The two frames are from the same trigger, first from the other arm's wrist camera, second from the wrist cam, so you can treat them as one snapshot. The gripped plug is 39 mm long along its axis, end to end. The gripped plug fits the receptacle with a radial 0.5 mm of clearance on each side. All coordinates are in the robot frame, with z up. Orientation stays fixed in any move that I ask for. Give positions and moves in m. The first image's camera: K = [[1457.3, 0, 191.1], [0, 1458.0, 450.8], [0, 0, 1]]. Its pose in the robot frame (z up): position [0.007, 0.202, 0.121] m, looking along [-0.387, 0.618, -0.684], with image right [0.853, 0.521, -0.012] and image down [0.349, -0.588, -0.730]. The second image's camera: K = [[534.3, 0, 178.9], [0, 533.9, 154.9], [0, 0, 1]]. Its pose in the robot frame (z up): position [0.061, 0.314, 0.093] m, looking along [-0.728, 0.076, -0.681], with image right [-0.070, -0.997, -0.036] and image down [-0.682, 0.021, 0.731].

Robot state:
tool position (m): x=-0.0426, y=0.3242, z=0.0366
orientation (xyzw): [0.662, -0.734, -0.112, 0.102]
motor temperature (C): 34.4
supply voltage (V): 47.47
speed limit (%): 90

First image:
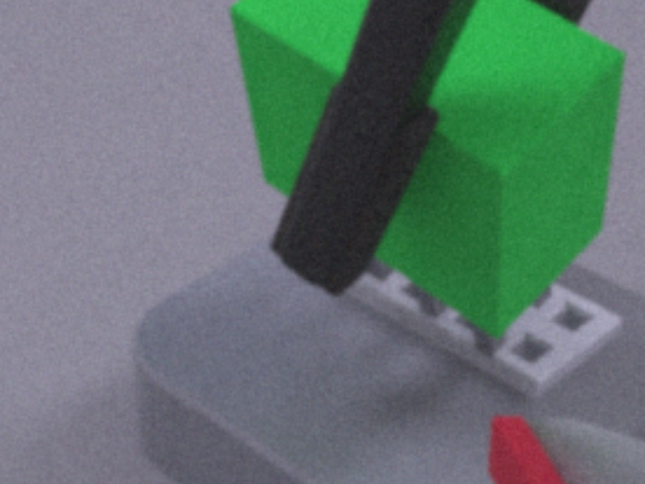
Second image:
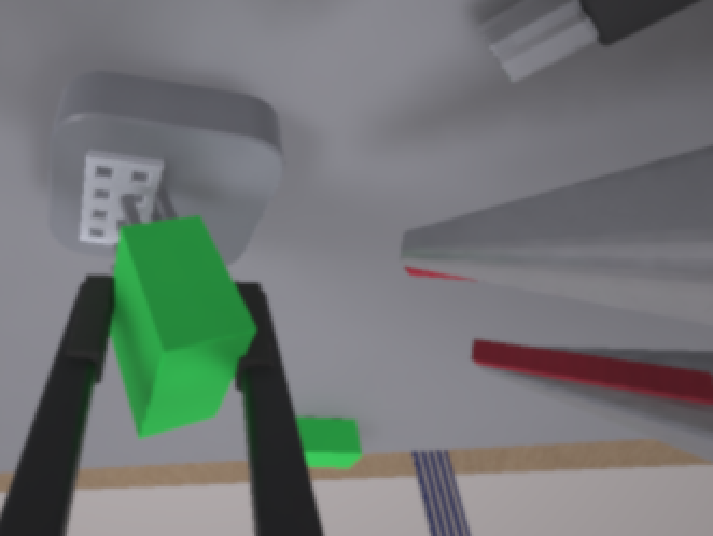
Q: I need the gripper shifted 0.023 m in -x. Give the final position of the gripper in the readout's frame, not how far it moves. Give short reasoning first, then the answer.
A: Now at x=-0.0426, y=0.3242, z=0.0366
Move by x=-0.0230, y=0.0000, z=0.0000
x: -0.0426 - 0.0230 = -0.0656
y: 0.3242 + 0.0000 = 0.3242
z: 0.0366 + 0.0000 = 0.0366
Final answer: x=-0.0656, y=0.3242, z=0.0366

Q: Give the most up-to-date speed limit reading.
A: 90%
